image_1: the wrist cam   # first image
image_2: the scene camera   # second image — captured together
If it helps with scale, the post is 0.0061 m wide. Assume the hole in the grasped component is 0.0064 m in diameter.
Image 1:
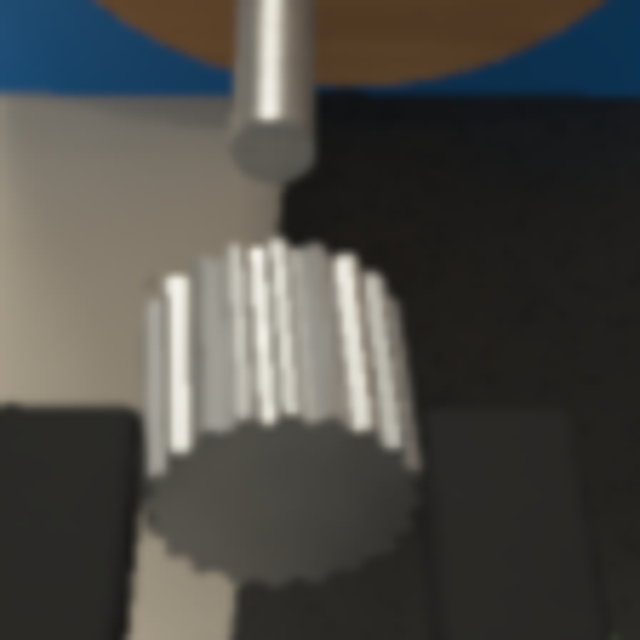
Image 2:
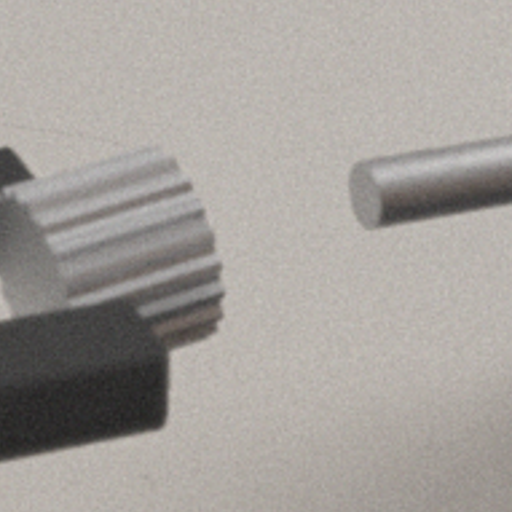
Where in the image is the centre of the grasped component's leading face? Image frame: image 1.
[270, 331]

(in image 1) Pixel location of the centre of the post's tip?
[272, 150]

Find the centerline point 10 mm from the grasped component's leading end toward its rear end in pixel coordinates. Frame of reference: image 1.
[279, 457]

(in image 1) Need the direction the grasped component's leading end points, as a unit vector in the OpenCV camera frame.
[-0.06, -0.60, 0.80]

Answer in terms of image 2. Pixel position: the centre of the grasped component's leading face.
[177, 242]

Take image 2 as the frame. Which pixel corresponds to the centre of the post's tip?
[364, 195]

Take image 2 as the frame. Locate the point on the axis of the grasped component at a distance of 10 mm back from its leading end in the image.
[69, 276]

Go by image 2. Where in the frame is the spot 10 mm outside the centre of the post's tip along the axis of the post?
[258, 214]

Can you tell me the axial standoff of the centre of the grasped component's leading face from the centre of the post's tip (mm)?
17

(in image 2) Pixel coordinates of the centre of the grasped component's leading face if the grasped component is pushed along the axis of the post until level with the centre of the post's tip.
[363, 209]

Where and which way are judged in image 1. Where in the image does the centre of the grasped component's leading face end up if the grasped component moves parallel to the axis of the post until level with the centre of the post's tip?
[273, 164]

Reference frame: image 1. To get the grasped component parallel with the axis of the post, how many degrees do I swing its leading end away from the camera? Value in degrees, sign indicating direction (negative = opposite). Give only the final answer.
5.9

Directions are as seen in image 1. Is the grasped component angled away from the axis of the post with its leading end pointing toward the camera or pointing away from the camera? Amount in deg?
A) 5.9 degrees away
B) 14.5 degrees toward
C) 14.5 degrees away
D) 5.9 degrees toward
D

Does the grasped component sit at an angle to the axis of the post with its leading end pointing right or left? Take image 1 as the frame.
left

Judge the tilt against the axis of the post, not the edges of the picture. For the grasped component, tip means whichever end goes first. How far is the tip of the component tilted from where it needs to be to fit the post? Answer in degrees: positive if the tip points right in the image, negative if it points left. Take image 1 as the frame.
-4.1°

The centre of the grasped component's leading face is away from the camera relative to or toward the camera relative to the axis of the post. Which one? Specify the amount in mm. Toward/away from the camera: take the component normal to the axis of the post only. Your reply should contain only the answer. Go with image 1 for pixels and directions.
1 mm away

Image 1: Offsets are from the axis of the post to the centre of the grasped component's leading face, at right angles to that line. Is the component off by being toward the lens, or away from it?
Away from the lens, 1 mm.
